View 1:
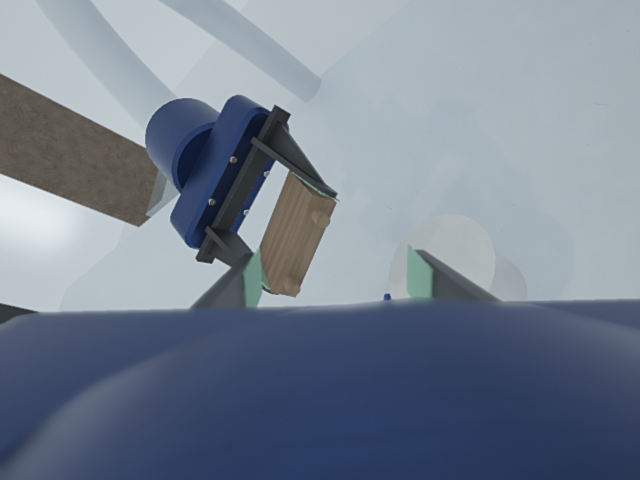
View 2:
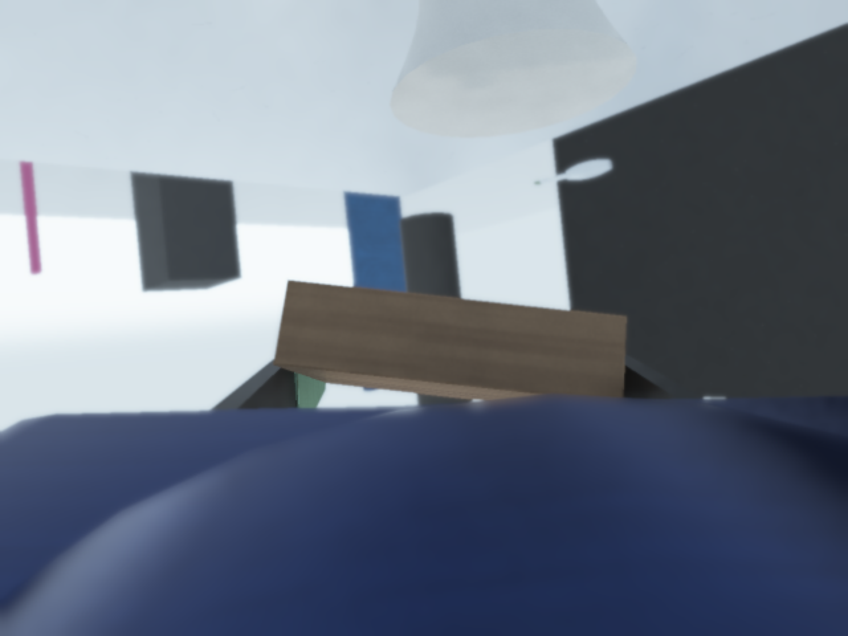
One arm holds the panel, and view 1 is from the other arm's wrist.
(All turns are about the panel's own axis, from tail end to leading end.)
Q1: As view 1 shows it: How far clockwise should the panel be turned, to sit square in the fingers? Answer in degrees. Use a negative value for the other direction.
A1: 7.5
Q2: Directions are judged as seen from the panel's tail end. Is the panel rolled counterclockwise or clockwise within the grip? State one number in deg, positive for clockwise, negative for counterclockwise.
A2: 7.5
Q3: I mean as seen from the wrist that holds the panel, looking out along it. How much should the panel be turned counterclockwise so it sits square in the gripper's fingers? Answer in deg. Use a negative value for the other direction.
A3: 7.5
